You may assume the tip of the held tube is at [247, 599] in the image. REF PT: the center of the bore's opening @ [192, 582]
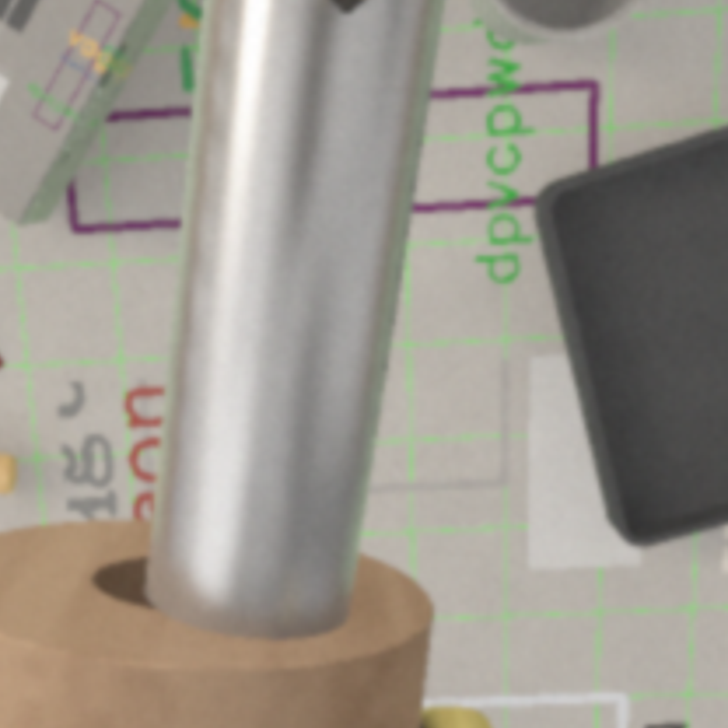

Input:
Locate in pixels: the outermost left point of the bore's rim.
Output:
[92, 575]
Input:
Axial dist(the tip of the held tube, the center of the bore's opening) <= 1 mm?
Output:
Yes
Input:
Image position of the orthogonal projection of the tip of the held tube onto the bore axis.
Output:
[193, 573]
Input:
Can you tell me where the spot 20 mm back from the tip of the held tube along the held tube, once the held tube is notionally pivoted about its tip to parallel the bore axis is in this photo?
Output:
[267, 332]
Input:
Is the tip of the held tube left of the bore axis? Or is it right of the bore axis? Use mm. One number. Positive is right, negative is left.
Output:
4.4
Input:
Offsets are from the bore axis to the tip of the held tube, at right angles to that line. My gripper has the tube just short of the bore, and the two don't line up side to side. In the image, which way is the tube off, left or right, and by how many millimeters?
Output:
Right, 4.4 mm
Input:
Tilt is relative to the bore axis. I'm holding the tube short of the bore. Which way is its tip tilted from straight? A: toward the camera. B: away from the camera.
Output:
B
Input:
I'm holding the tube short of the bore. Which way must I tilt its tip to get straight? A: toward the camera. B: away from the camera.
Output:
A
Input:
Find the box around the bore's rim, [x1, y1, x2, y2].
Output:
[91, 555, 291, 613]
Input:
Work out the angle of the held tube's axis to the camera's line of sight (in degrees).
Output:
69°
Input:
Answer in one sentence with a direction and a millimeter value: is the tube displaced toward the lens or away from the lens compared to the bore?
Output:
It is displaced 5.9 mm toward the lens.
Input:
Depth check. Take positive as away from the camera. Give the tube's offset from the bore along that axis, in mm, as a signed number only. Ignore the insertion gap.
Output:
-5.9
